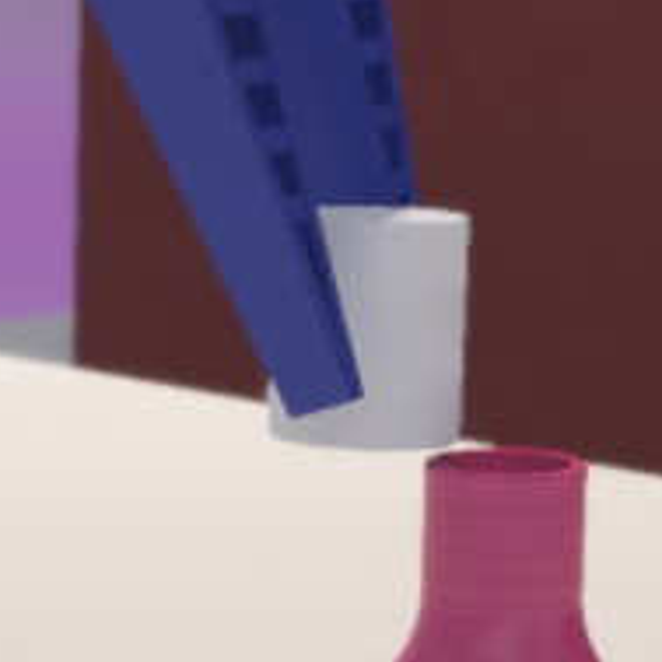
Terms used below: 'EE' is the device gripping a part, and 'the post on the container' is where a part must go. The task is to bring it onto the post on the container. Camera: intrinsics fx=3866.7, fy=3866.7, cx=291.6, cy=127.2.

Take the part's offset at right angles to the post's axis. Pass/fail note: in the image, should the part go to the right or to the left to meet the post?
To the right

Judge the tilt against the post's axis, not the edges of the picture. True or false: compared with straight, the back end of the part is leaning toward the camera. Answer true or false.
false

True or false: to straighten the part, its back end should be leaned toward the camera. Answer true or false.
true

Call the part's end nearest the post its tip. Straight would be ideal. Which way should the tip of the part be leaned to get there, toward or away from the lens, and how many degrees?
Away from the lens, 2°
